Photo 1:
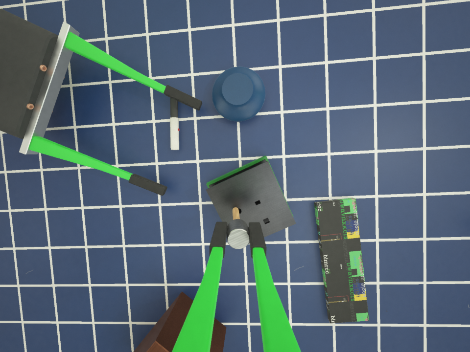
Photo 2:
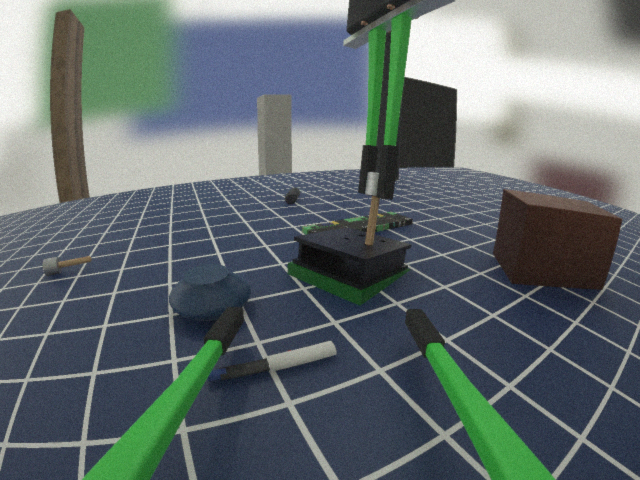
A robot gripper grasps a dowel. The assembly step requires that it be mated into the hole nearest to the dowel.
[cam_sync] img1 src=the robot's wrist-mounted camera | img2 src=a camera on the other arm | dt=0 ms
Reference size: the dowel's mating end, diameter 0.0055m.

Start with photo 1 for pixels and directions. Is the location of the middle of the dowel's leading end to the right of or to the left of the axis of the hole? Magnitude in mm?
Left, 2.7 mm
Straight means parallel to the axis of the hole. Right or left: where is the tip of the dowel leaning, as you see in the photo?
left
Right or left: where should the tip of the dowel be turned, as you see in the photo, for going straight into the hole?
right
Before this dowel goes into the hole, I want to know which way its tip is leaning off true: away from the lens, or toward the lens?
Toward the lens
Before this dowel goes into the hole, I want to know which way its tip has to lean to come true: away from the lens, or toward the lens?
Away from the lens
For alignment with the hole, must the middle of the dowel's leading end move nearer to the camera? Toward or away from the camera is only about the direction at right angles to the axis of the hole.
No
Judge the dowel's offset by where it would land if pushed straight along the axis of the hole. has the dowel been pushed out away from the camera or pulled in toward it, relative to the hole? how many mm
pulled in toward the camera, 1.4 mm
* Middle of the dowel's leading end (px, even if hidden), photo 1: x=235, y=209
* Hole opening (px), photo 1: x=238, y=211
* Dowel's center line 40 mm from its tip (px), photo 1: x=237, y=232
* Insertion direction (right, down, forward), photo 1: [0.02, -0.17, 0.98]
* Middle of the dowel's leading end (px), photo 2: x=368, y=245
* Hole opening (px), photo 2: x=368, y=244
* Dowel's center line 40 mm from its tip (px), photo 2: x=377, y=187
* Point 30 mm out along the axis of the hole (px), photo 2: x=373, y=202
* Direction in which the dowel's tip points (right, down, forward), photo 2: [-0.13, 0.98, 0.17]
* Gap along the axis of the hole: 0.3 mm
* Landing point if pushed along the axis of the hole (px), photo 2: x=368, y=245
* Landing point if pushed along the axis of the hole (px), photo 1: x=235, y=209
